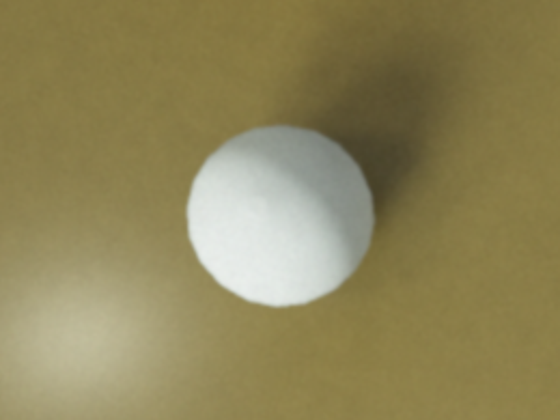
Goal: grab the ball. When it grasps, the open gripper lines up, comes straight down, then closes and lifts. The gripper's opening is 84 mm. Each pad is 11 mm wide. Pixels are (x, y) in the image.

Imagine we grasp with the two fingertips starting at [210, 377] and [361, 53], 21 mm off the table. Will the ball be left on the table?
No
